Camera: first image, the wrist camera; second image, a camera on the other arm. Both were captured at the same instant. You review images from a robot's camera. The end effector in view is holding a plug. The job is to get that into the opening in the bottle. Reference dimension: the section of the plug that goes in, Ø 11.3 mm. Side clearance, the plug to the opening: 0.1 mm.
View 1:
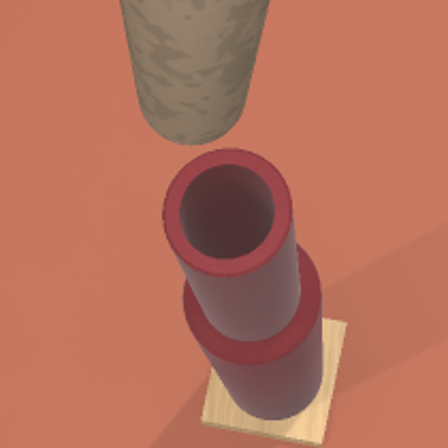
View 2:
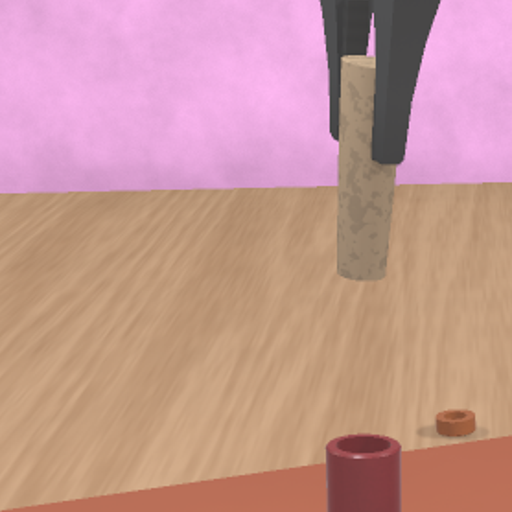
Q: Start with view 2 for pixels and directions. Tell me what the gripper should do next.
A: Swing the plug's back end 4° left and 6° away from the camera, pivoting on its leading end. Then guide it straight in.
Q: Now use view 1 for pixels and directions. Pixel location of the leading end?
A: (192, 91)
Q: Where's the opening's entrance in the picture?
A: (226, 211)
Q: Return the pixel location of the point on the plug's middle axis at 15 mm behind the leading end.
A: (194, 13)
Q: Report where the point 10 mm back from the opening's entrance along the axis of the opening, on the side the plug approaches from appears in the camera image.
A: (219, 186)
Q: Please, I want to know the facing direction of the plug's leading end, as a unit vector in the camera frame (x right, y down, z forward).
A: [0.02, 0.04, 1.00]
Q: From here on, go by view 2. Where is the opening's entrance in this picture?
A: (363, 444)
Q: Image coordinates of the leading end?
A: (361, 273)
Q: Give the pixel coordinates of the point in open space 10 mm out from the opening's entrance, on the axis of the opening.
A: (362, 399)
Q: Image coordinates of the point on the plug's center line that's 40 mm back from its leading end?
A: (372, 77)
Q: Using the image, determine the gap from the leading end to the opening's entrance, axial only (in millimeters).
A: 37.1 mm
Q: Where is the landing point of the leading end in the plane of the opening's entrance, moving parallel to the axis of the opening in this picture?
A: (363, 444)
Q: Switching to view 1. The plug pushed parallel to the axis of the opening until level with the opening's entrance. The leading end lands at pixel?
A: (226, 211)
